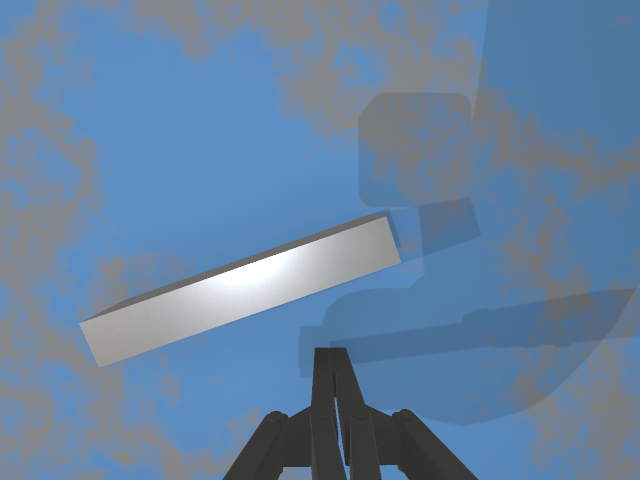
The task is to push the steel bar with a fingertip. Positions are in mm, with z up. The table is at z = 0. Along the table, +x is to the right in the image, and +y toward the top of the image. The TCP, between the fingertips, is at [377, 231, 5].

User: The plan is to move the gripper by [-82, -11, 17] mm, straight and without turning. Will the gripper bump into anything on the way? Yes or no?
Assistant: No

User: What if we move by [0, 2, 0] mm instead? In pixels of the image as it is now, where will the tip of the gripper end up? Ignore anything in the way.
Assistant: [330, 355]
